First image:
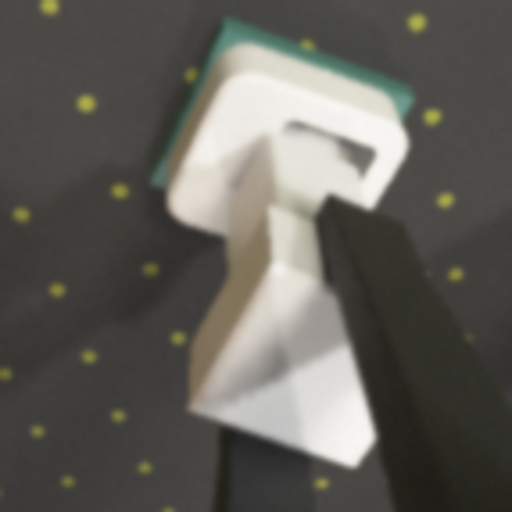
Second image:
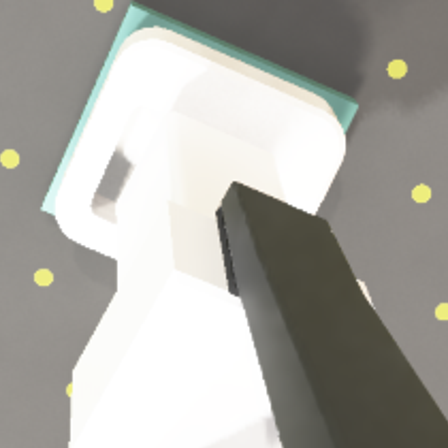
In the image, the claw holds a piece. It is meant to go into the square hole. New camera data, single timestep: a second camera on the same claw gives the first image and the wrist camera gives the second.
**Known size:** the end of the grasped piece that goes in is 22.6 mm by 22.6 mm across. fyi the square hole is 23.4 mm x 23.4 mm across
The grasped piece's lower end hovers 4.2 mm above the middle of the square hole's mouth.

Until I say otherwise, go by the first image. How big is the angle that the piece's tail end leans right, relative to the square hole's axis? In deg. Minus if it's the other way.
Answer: -1
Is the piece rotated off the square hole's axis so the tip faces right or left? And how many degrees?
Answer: right, 1°
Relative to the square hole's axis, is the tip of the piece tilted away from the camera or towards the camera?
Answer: away
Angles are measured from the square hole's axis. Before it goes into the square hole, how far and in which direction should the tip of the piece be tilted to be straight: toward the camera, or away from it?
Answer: 10° toward the camera
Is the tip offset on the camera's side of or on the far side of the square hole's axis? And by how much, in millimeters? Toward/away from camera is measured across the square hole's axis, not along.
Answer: far side, 0.4 mm
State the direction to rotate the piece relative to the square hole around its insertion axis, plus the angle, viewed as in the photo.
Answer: counterclockwise, 2°
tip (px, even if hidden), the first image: (292, 191)
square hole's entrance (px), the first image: (312, 174)
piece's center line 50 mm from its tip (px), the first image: (309, 316)
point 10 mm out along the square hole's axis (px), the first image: (318, 200)
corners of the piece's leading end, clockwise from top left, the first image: (271, 133), (355, 170), (312, 245), (229, 211)
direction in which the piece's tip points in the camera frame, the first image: [-0.02, -0.42, 0.91]
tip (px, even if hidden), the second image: (195, 182)
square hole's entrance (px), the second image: (168, 182)
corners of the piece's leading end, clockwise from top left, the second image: (169, 112), (272, 157), (219, 248), (119, 206)
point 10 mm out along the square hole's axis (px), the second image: (168, 198)
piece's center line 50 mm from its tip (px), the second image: (217, 336)
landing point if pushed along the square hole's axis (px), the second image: (194, 175)
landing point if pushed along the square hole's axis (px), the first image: (290, 180)
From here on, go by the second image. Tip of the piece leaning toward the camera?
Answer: Yes
